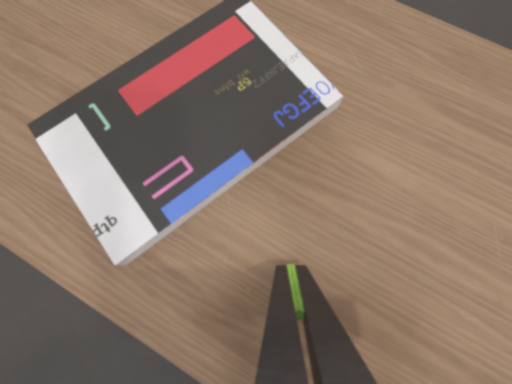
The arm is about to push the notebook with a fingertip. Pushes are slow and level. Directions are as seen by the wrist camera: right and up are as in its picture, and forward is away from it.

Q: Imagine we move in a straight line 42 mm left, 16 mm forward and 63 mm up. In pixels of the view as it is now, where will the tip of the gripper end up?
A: (213, 149)

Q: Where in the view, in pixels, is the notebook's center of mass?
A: (188, 116)

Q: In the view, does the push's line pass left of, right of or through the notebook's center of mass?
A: Through it

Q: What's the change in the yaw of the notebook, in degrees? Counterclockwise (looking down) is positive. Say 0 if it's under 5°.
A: 0
